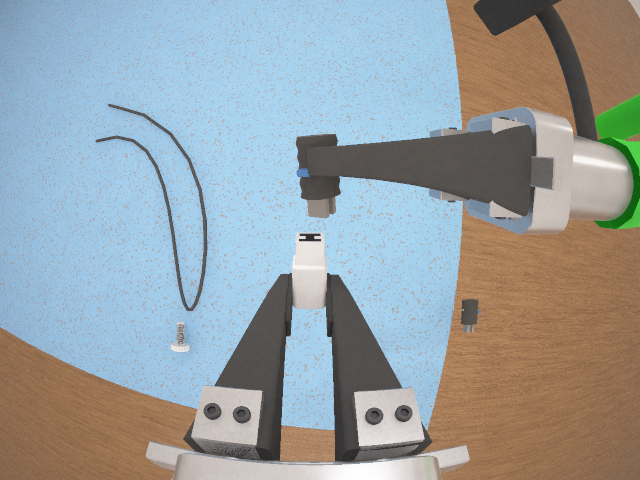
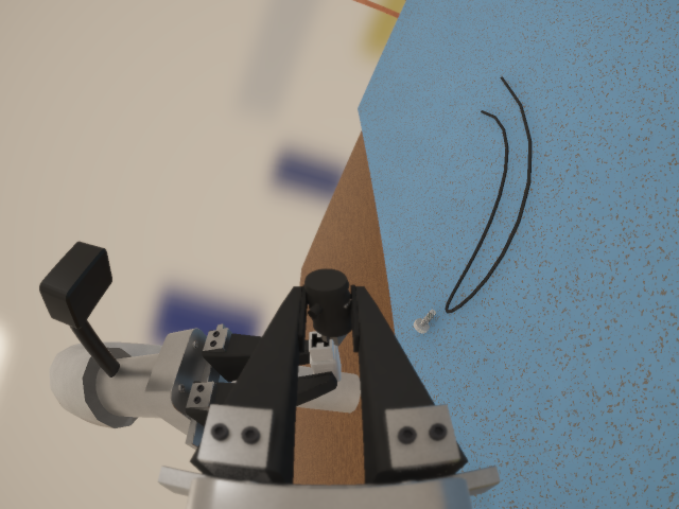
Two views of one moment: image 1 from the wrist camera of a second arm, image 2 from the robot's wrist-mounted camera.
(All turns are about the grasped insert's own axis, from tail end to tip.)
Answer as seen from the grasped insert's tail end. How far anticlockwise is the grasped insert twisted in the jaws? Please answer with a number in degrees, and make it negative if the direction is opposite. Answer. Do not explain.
-31
